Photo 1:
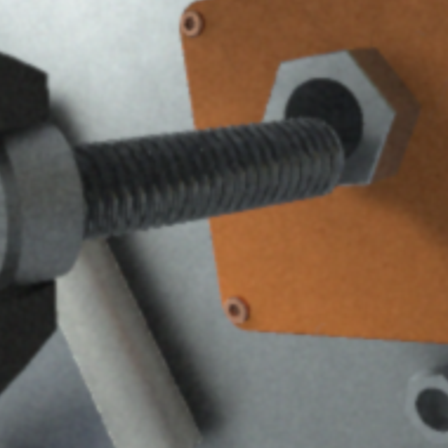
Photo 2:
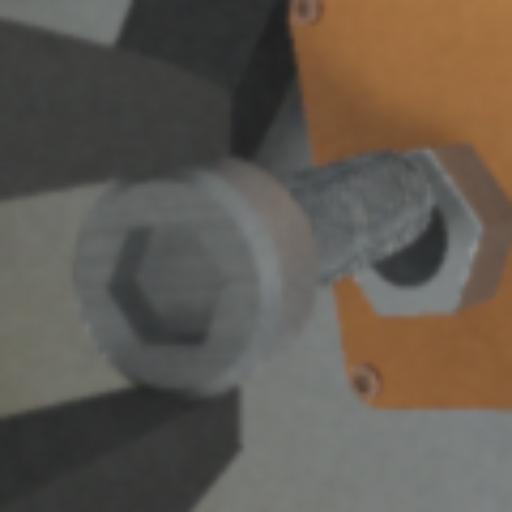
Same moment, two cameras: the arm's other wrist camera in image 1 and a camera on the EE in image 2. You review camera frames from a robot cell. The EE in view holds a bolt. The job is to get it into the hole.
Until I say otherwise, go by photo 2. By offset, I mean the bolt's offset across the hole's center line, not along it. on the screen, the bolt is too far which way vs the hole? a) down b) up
b
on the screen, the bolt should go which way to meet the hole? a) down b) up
a
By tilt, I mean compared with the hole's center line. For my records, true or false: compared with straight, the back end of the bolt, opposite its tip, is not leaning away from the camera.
True
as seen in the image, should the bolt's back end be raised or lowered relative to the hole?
it should be raised.
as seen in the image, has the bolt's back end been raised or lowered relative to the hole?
it's been lowered.
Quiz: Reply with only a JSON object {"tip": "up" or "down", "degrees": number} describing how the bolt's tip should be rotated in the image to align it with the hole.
{"tip": "down", "degrees": 4}
